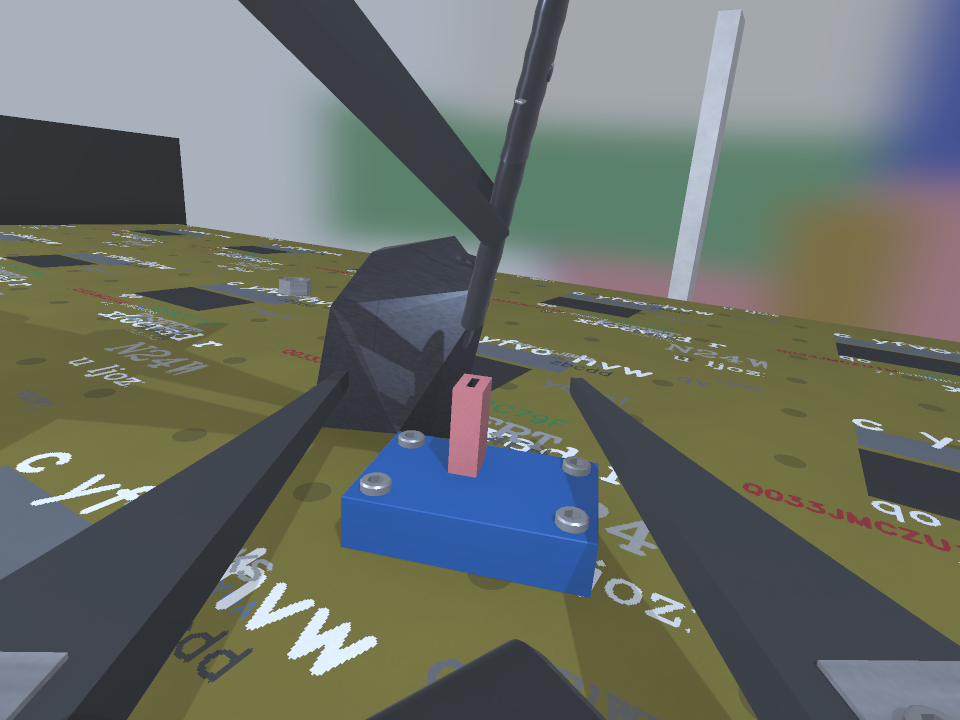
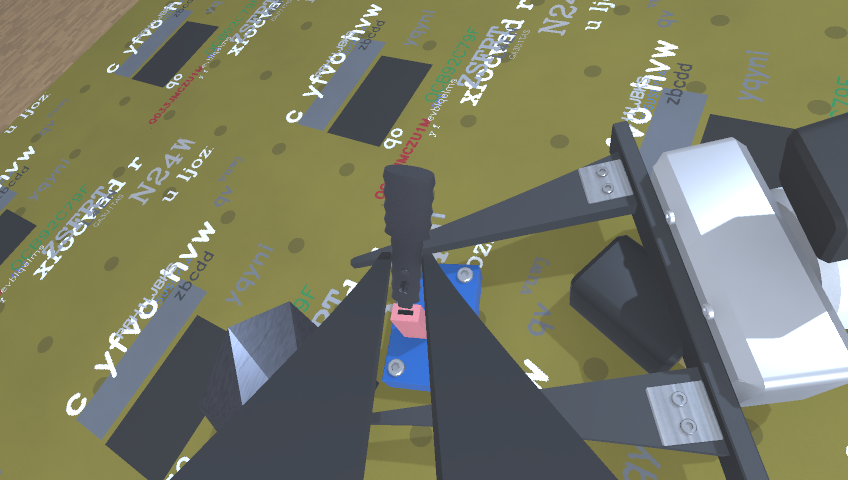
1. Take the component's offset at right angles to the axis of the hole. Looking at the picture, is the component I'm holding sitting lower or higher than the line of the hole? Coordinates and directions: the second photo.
lower
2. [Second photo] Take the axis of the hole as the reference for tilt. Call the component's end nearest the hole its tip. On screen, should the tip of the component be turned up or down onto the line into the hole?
up
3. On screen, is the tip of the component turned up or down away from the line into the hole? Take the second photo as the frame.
down
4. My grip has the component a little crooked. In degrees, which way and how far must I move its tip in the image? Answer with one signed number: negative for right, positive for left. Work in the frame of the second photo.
-15°
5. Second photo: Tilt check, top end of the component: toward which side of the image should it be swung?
Left
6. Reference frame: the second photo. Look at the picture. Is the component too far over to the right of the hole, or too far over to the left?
right
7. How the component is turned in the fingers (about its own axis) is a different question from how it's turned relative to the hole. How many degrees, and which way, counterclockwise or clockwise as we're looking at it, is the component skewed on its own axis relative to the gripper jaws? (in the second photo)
10 degrees clockwise
